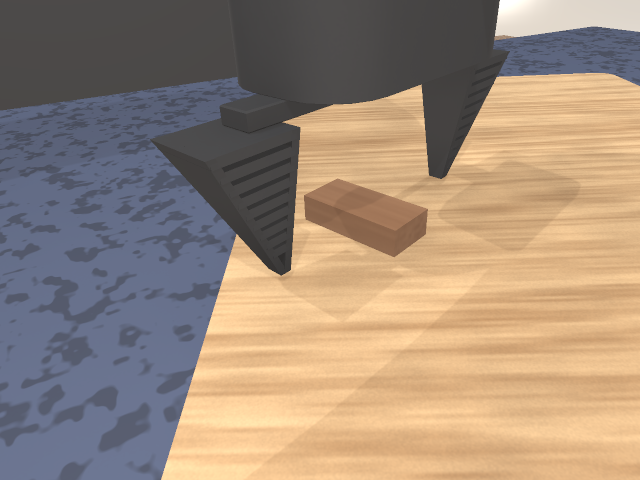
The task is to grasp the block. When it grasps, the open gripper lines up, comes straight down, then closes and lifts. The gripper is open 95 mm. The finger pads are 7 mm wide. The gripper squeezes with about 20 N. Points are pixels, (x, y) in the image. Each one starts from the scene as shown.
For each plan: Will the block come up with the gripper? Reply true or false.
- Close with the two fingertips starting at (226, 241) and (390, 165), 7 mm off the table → true
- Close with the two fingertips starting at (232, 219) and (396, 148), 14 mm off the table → false
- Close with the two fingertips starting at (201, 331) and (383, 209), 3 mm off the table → true
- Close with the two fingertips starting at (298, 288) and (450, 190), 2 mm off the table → true
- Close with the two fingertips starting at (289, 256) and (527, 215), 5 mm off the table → false
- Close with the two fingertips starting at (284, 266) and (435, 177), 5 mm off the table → true
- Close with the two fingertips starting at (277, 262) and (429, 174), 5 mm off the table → true
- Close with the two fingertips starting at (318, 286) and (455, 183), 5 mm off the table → true
